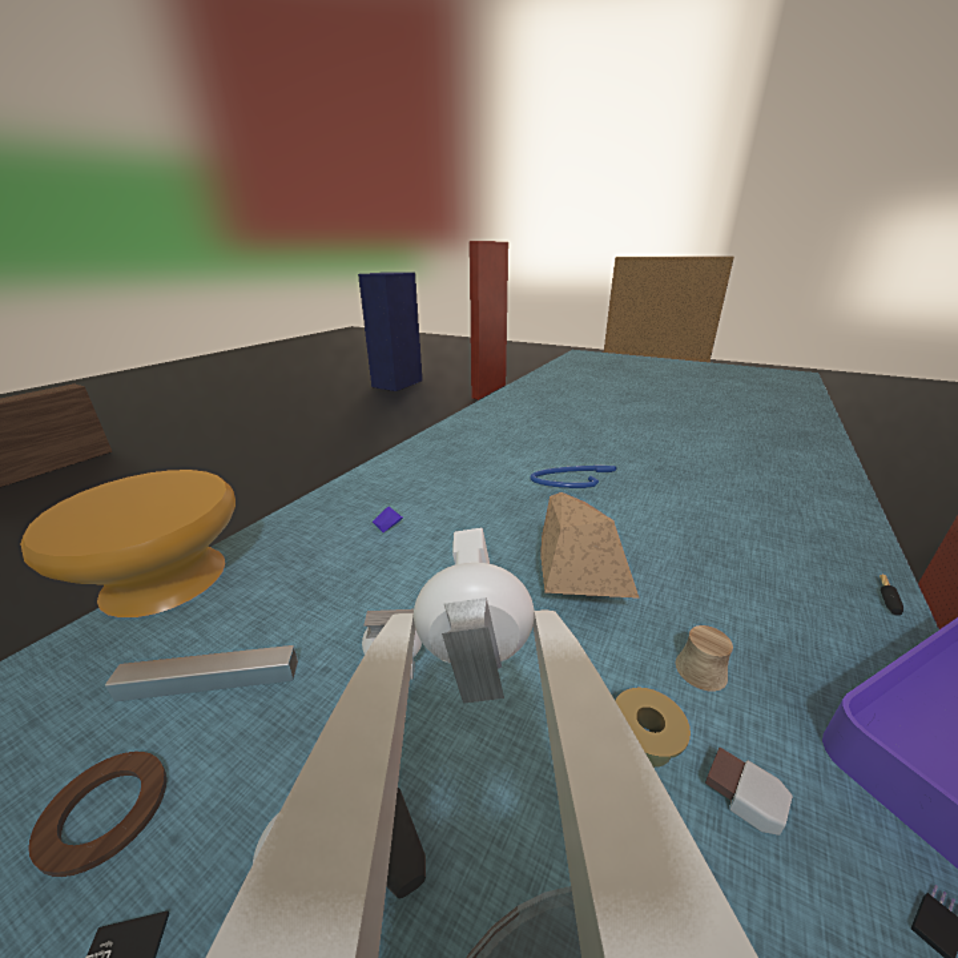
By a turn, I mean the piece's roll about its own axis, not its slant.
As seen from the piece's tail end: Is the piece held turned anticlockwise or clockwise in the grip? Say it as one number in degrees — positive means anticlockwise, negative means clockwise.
9.4
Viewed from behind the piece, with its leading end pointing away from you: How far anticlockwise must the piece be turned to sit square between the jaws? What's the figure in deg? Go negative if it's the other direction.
-9.4
